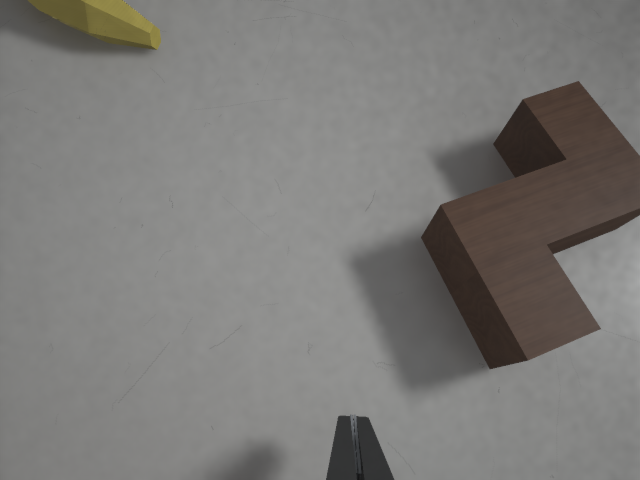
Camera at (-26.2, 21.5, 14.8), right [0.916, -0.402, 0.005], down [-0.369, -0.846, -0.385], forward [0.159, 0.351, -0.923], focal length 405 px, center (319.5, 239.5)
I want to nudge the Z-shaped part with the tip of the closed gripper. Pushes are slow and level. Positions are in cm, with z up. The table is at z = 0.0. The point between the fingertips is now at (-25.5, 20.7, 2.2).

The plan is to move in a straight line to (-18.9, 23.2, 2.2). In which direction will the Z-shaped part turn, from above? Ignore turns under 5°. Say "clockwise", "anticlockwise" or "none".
none
